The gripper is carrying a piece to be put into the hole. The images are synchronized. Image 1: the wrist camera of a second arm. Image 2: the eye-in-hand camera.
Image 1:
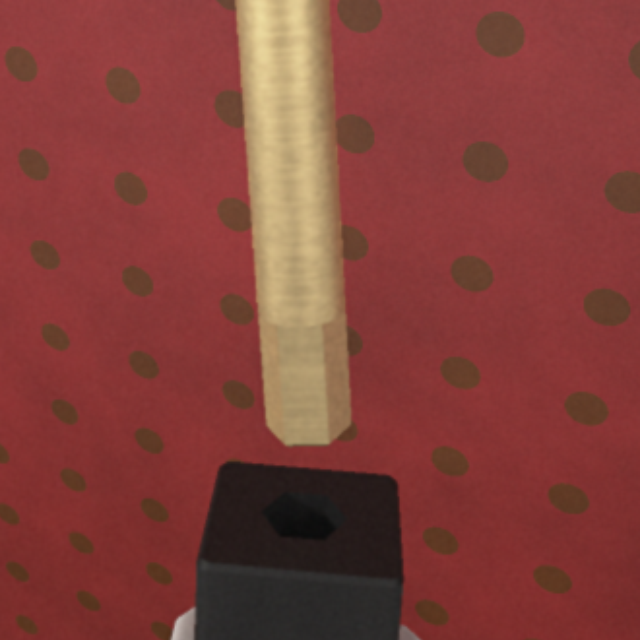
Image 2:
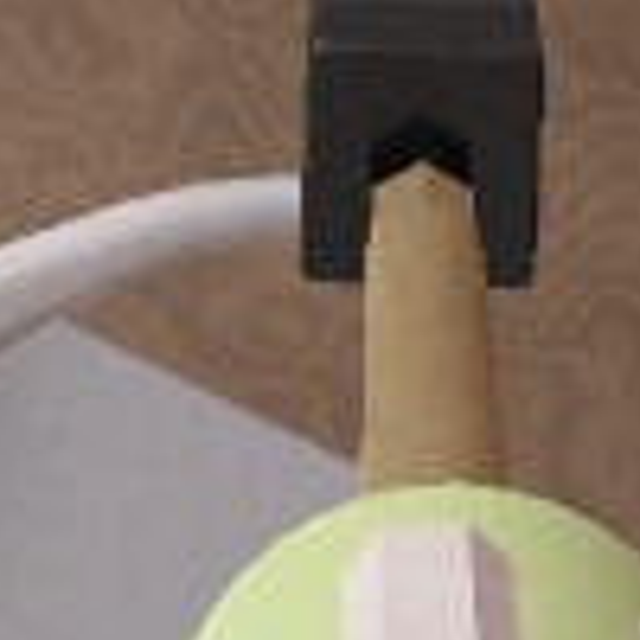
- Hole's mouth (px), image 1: (304, 515)
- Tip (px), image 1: (309, 429)
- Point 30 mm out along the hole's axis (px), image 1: (325, 148)
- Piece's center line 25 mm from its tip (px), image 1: (289, 114)
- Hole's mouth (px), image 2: (421, 168)
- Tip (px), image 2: (421, 215)
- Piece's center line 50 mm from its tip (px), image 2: (437, 518)
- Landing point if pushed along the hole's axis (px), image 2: (420, 169)
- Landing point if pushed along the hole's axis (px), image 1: (304, 515)
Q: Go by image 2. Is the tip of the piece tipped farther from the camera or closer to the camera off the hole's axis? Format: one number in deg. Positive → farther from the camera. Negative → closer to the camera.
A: 6
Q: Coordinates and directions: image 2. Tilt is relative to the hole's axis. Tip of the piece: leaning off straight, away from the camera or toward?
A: Away
